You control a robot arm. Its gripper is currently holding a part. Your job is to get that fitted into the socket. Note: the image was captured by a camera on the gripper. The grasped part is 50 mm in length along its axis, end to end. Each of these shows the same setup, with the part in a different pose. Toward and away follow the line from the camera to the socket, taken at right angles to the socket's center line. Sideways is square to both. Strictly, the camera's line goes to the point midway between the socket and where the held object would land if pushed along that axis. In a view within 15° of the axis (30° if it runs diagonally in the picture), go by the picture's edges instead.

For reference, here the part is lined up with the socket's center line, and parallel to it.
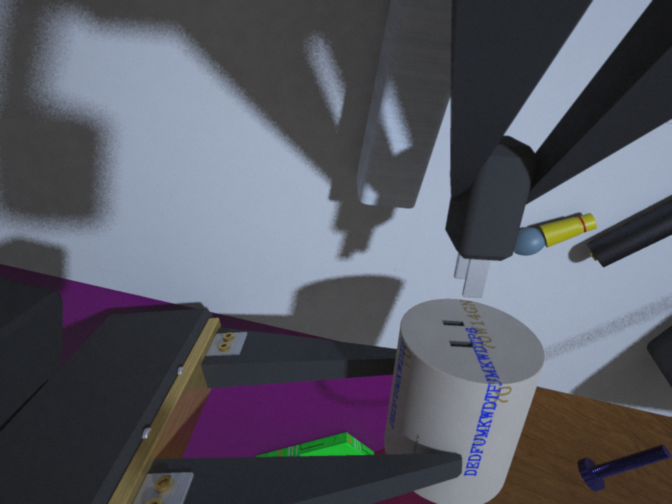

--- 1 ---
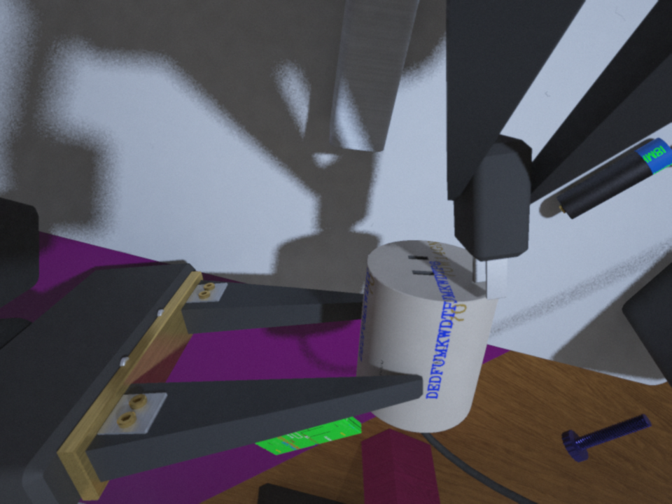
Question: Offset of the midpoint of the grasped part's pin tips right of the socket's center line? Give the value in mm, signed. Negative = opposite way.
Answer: 25
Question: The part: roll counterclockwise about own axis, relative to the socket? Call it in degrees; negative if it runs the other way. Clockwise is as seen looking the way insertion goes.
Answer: 3.9
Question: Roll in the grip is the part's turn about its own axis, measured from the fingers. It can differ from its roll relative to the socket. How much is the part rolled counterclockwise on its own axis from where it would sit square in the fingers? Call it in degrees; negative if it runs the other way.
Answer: 3.6
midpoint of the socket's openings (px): [420, 265]

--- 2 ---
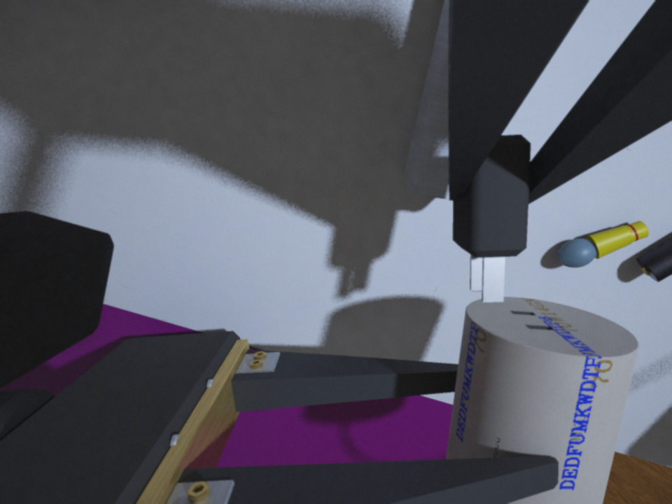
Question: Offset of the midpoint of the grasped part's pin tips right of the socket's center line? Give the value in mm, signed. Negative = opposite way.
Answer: -15
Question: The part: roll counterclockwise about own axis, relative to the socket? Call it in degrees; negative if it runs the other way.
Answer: 0.3
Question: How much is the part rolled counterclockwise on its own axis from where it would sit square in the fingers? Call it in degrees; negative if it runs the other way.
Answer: -0.1
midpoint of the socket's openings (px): [530, 319]

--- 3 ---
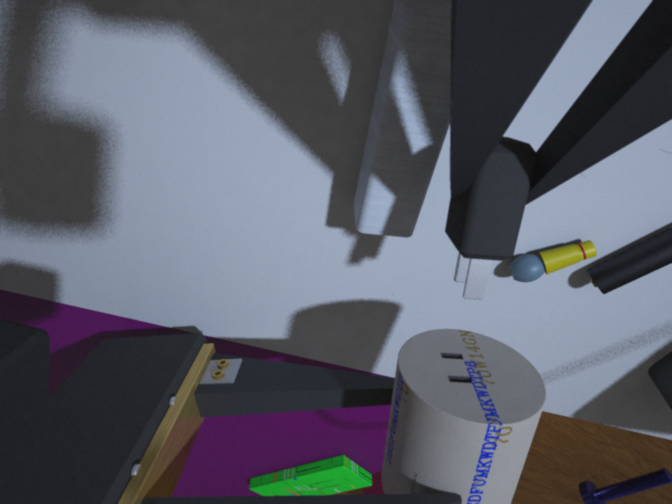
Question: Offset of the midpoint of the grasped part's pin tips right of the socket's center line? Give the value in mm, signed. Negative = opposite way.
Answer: -2
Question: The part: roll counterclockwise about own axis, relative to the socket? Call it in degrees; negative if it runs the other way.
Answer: 0.0
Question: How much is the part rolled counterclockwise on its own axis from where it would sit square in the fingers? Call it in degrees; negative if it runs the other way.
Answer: 0.0
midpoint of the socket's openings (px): [455, 367]
